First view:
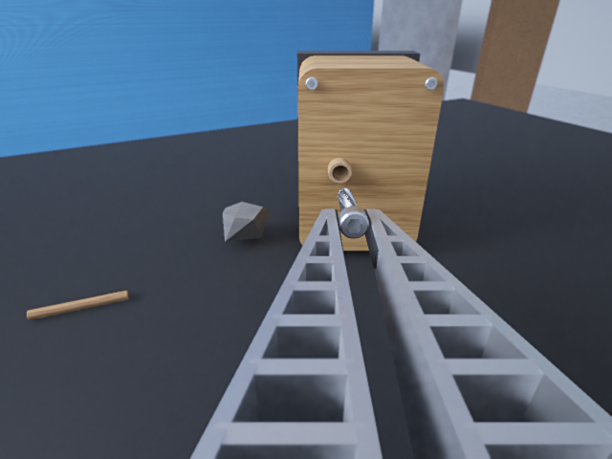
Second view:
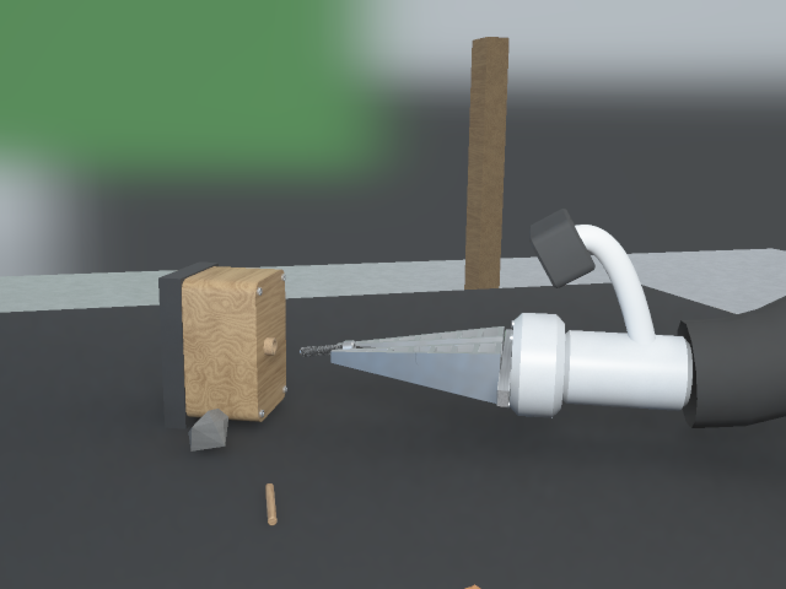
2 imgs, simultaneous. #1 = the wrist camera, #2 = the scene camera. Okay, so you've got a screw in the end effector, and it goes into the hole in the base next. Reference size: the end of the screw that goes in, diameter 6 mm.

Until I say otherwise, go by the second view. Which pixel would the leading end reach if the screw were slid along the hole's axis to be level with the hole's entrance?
(274, 350)
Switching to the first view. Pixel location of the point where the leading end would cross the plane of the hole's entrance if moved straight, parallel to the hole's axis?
(341, 179)
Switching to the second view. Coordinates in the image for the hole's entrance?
(274, 346)
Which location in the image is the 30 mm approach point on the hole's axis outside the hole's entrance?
(323, 349)
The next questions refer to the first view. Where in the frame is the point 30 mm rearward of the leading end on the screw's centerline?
(353, 223)
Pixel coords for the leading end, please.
(345, 195)
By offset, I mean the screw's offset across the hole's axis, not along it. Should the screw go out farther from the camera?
No
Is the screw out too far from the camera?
Yes
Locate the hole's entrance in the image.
(340, 173)
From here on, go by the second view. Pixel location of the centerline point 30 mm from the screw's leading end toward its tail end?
(350, 348)
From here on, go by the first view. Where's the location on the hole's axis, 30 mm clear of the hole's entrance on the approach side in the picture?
(346, 204)
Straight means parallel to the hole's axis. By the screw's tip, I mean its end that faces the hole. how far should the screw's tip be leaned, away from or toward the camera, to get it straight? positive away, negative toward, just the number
-8°
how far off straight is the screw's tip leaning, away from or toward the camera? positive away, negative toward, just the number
+8°
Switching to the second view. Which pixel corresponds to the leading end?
(301, 352)
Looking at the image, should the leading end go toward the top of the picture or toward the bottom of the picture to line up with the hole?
Up
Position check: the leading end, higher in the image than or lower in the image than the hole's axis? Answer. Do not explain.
Lower
